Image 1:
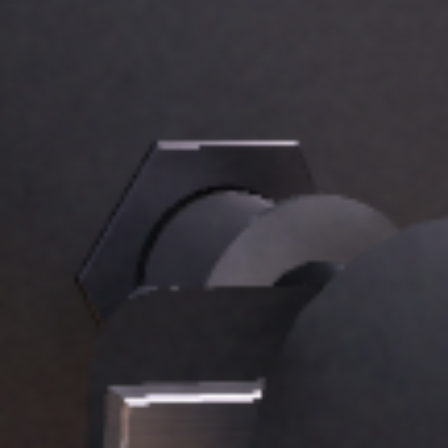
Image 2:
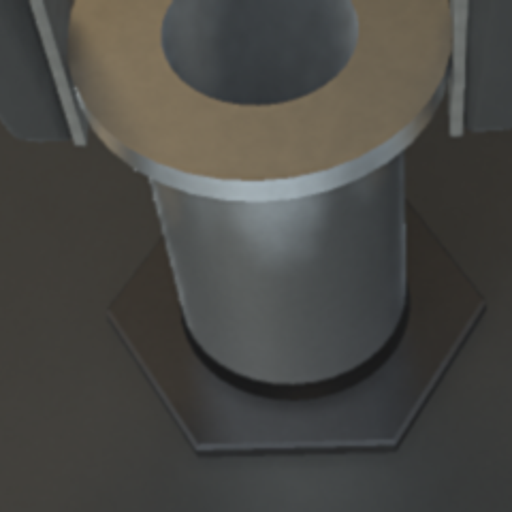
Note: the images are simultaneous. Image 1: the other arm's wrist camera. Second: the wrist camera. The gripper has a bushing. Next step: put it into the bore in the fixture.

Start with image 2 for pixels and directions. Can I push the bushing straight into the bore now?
Yes. It's lined up and straight, so slide it straight in.
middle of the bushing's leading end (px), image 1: (223, 280)
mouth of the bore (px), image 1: (218, 277)
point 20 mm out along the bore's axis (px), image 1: (275, 307)
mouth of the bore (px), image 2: (295, 304)
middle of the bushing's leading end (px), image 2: (293, 290)
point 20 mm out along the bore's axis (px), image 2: (275, 149)
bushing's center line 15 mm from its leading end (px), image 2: (278, 174)
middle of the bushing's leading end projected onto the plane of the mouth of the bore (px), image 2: (295, 304)
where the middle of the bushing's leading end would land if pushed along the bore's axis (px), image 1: (218, 277)
